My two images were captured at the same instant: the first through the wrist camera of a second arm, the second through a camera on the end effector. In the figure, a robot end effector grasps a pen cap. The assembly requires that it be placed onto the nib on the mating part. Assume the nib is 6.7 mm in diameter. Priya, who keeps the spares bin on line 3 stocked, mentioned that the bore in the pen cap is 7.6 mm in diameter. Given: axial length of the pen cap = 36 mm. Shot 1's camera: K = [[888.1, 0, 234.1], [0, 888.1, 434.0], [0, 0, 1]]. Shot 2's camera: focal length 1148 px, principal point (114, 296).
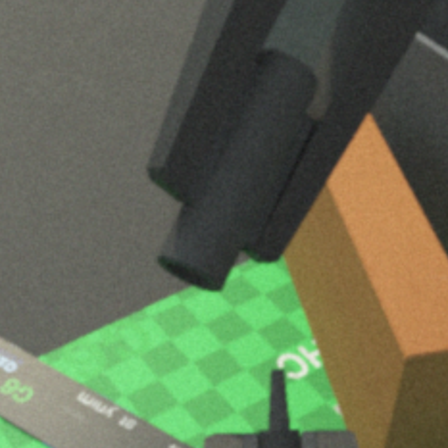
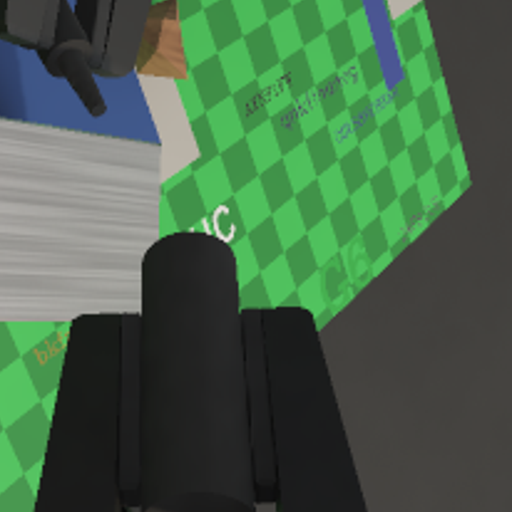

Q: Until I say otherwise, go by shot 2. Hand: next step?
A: Tilt the pen cap's back end 18.9° right and 20.1° to the far side, pivoting on its leading end. Move the pen cap 15 mm to the near side. Then guide it straight on.
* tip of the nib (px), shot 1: (277, 369)
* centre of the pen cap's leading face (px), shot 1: (188, 276)
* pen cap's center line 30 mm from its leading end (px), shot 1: (270, 105)
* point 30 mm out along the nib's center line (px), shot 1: (271, 161)
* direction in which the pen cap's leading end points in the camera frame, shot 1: [-0.42, 0.90, -0.09]
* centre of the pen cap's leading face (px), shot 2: (189, 263)
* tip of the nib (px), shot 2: (98, 110)
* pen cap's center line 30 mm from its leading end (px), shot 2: (196, 473)
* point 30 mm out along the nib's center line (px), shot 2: (215, 319)
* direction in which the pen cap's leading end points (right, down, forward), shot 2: [0.02, -0.73, 0.69]
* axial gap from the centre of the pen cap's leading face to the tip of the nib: 15 mm
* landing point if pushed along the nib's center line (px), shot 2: (136, 171)
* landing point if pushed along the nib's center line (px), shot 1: (191, 374)

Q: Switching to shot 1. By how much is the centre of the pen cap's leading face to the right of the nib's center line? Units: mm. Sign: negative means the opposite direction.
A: -13

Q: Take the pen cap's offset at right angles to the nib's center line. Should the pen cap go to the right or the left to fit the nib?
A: It should go to the right.

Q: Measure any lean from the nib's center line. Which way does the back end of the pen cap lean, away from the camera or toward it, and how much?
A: Away from the camera, 7.0 degrees.

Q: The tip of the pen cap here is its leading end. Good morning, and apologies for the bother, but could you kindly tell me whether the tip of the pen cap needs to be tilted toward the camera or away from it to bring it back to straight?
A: Away

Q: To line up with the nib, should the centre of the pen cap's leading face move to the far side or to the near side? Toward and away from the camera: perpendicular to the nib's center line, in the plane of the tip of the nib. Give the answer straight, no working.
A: near side
